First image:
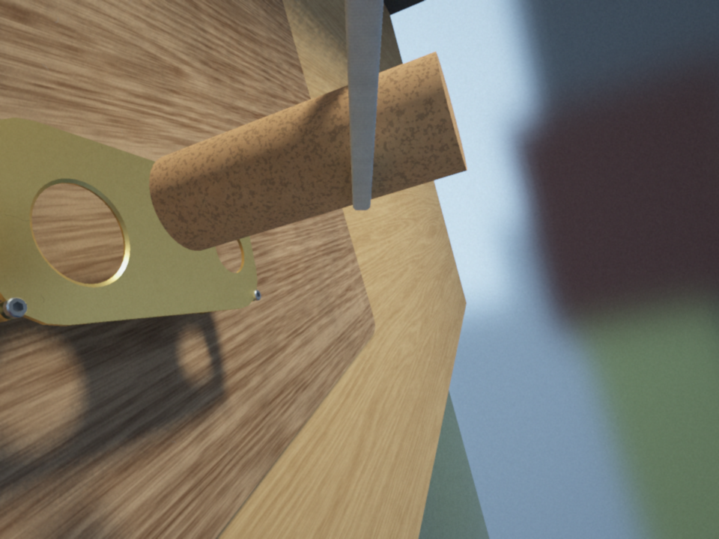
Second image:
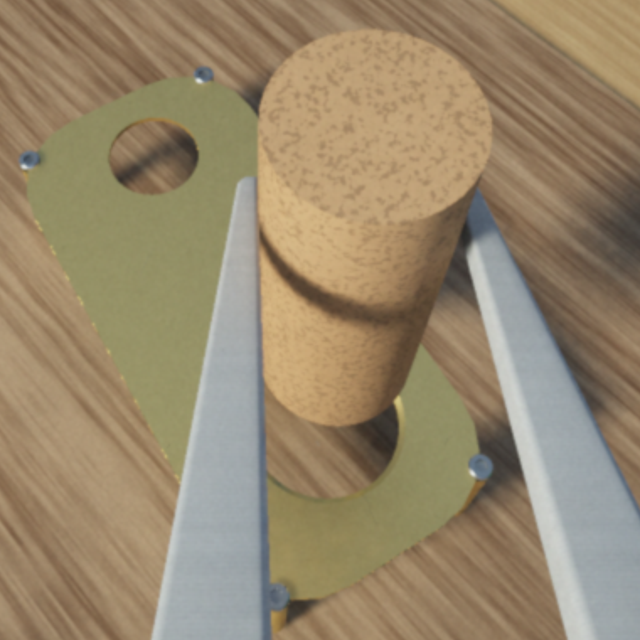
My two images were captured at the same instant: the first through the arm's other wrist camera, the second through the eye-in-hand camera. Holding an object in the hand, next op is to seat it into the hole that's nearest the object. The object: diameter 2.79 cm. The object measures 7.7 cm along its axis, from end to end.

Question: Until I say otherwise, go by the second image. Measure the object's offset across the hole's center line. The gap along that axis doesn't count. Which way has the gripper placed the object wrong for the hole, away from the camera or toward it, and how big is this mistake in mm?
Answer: Away from the camera, 2 mm.
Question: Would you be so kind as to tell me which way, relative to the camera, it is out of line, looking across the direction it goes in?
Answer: Away from the camera
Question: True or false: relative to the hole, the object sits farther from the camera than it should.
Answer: True
